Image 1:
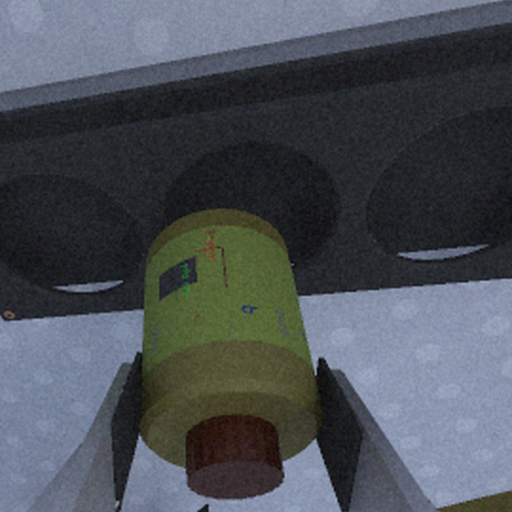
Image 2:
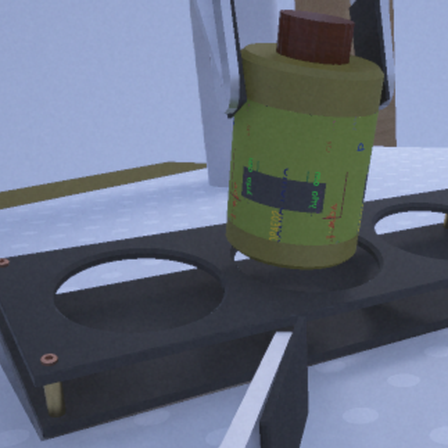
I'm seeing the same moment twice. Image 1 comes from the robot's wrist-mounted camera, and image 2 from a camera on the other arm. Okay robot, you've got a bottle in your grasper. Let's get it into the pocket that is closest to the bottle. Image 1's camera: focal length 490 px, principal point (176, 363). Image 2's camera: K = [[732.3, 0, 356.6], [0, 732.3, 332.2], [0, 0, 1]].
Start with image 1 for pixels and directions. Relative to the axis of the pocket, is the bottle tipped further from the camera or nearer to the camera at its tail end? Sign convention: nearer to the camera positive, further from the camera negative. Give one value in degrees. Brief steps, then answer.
Leading end at (215, 264)
50 mm back along its center line: (226, 388)
If it were straight, that would be at (213, 391)
The difference has a component of 2.8 px nearer to the camera
At about 1.9 px/mm, that's 2.8 / 1.9 = 1.5 mm
Its tail end leans asin(1.5 / 50) = 2° that way, so its leading end points further from the camera
Answer: 2
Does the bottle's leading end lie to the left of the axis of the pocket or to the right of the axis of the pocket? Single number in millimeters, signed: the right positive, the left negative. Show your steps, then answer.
Leading end at (215, 264), pocket at (248, 224)
Gap along the axis ≈ 9.7 mm
Pushed straight in, it lands at (216, 245)
Its miss has a component of 32.6 px to the left
Scale that way ≈ 2.97 px/mm
Offset = 32.6 / 2.97 = 11.0 mm
Answer: -11.0
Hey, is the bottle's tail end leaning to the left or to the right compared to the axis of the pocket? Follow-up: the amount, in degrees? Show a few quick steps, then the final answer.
Leading end at (215, 264)
50 mm back along its center line: (226, 388)
If it were straight, that would be at (213, 391)
The difference has a component of 13.6 px to the right
At about 3.63 px/mm, that's 13.6 / 3.63 = 3.7 mm
Its tail end leans asin(3.7 / 50) = 4° that way, so its leading end points to the left
Answer: 4 degrees right
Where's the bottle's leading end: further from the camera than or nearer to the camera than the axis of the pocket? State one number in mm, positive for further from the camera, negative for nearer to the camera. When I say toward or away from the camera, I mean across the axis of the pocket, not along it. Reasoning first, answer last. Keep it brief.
Image 1: leading end at (215, 264), pocket at (248, 224)
Image 2: leading end at (291, 244), pocket at (307, 254)
Let g be the gap along the axis, d the offset away from image 1's camera, and s the offset to the right in image 1
s ≈ -11.0 mm
In image 1 it looks 12.1 mm out along the axis: 0.64 g + 0.77 d + 0.04 s = 12.1
In image 2 it looks 3.2 mm out along the axis: 0.9 g - 0.4 d + 0.19 s = 3.2
Solving: g = 9.6 mm, d = 8.3 mm
Answer: 8.3
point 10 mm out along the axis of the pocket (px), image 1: (249, 245)
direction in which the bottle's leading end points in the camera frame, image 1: [-0.01, -0.80, 0.60]
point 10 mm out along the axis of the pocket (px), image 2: (309, 230)
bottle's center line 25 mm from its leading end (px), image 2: (298, 177)
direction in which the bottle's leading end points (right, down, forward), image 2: [-0.15, 0.87, 0.47]
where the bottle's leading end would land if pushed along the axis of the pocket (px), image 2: (289, 267)
